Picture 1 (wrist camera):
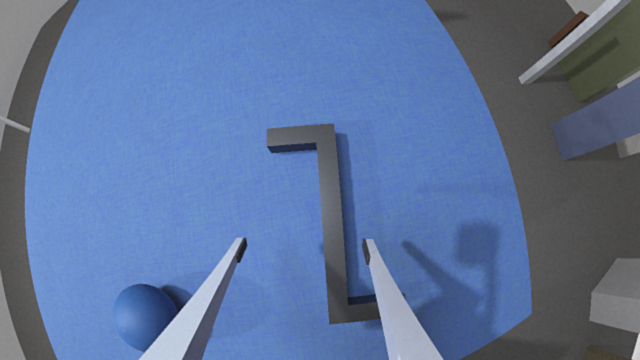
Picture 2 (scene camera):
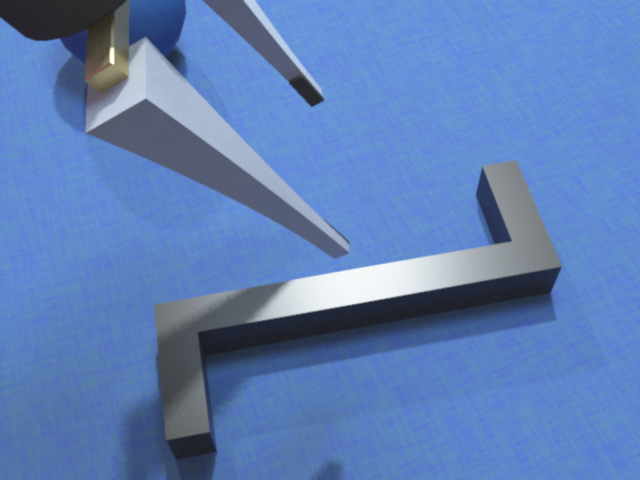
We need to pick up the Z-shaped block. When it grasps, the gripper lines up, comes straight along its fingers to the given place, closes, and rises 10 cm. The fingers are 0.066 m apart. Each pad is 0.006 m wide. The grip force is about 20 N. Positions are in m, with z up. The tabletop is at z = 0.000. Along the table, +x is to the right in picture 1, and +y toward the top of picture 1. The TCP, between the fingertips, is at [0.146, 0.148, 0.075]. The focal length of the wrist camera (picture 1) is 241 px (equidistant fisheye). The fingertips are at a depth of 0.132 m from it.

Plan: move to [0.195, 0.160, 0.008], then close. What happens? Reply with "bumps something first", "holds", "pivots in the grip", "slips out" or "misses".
bumps something first

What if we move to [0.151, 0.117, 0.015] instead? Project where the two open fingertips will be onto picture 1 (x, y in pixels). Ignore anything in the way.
[275, 273] and [356, 273]

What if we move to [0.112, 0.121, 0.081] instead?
[193, 282] and [301, 292]

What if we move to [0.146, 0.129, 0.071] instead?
[249, 271] and [360, 273]

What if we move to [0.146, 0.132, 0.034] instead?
[263, 258] and [352, 259]
